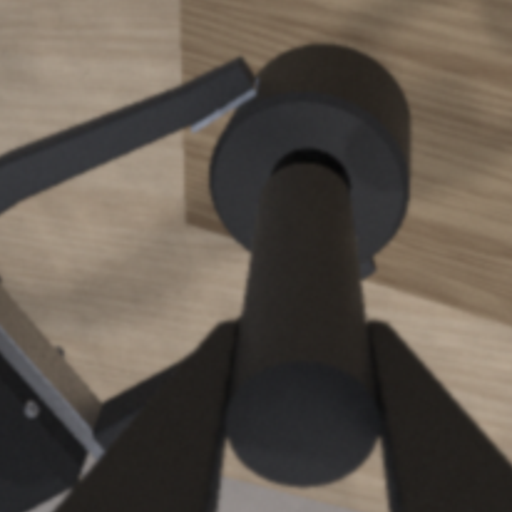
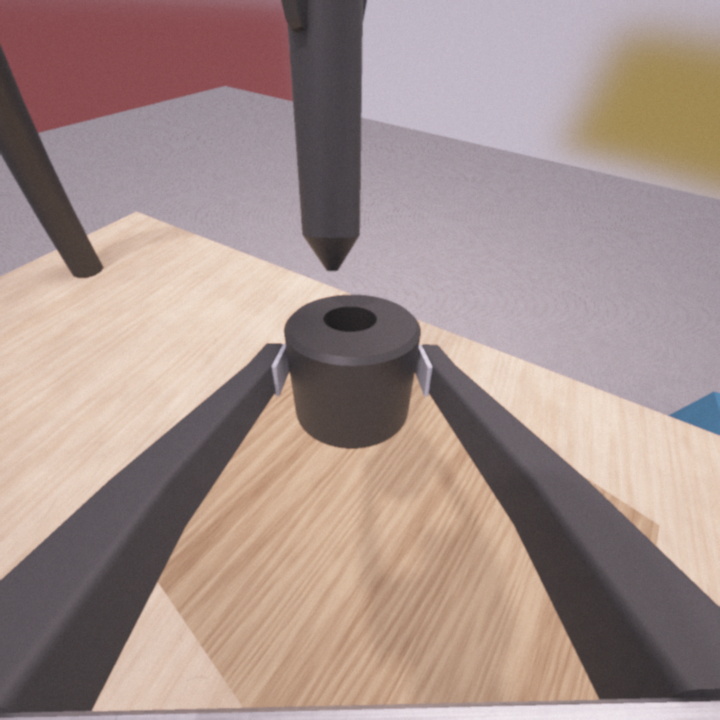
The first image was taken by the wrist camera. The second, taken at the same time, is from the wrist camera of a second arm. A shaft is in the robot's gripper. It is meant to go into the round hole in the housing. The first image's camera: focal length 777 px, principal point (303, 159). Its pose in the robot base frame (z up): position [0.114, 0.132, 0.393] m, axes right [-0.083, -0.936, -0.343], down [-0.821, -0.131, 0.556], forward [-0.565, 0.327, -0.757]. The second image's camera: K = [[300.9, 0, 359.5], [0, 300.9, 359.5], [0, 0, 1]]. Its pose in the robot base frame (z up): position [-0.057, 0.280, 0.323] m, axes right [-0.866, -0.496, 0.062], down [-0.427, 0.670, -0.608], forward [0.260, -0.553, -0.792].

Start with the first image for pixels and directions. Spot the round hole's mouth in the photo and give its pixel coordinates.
(310, 185)

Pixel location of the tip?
(305, 185)

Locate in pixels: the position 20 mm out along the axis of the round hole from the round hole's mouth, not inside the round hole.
(300, 220)

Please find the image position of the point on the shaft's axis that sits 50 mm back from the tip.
(304, 285)

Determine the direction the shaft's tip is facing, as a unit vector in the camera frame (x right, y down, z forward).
[0.01, -0.35, 0.94]

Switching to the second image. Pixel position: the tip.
(332, 270)

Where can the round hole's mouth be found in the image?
(350, 318)

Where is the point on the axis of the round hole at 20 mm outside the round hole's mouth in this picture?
(350, 271)

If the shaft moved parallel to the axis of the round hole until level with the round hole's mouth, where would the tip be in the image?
(333, 311)

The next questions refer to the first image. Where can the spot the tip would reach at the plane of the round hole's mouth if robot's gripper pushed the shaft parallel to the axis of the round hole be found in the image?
(314, 155)

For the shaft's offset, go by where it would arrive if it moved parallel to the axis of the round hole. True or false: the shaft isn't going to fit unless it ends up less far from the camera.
False

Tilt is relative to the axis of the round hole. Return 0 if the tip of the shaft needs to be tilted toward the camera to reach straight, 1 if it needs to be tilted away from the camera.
0

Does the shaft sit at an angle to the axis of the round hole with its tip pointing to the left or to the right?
left

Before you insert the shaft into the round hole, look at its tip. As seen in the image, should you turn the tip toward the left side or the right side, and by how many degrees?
The right side, 6 degrees
